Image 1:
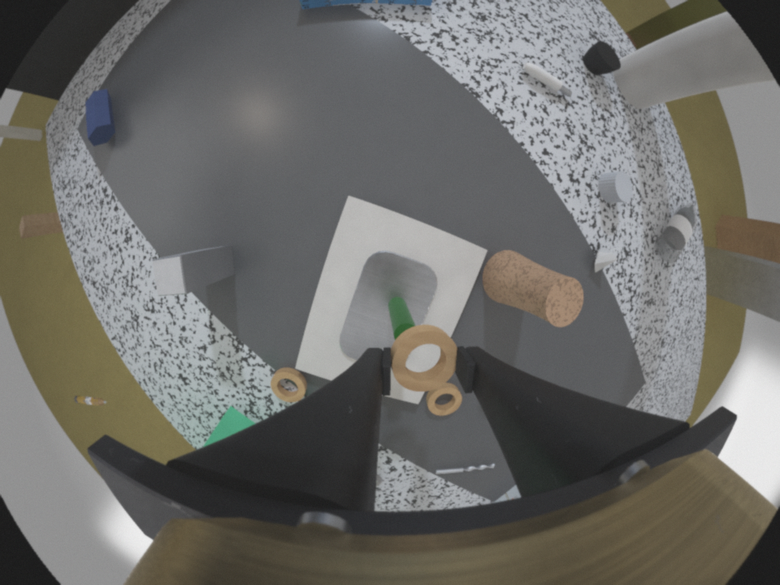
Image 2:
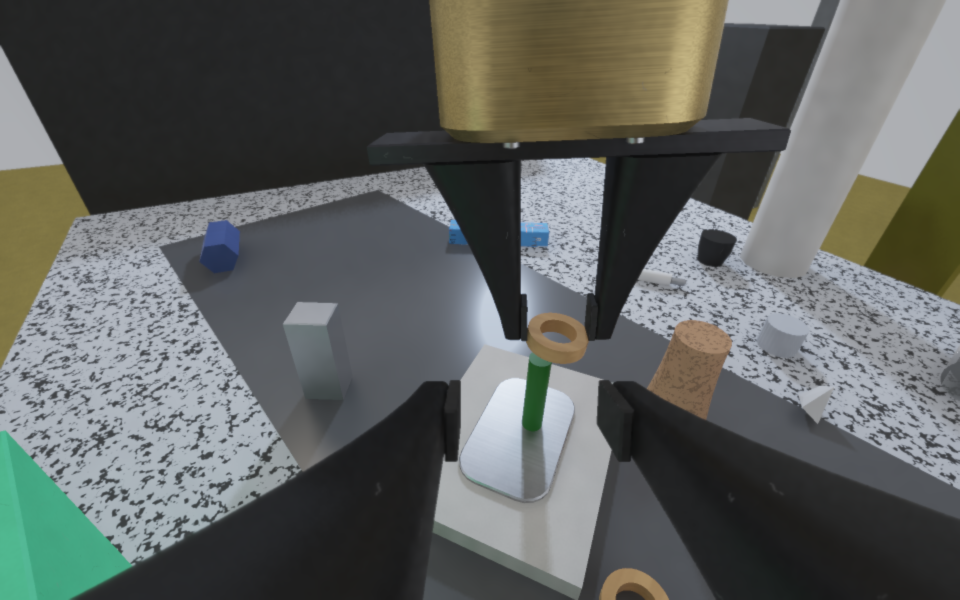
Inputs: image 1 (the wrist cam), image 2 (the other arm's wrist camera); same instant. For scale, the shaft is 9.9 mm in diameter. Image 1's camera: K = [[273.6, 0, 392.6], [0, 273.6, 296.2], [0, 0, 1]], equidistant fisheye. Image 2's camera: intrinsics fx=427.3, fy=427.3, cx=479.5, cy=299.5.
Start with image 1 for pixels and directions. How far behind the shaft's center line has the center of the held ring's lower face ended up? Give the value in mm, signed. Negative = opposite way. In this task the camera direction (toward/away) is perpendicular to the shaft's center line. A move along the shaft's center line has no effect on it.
+5
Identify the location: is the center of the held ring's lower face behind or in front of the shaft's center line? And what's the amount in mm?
Behind, 5 mm
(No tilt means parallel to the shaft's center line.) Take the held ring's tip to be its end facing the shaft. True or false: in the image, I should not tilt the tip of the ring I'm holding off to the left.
True
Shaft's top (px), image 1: (406,334)
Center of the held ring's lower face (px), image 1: (421,354)
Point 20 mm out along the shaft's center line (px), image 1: (413,357)
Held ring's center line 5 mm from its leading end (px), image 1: (425,361)
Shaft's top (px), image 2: (540,358)
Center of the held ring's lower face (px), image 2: (555,343)
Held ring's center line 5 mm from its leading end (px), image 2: (557,333)
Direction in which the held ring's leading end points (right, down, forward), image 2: [-0.11, 0.82, 0.57]
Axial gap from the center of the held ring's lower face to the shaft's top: 11 mm
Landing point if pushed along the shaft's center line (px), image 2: (551,364)
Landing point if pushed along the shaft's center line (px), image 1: (416,342)
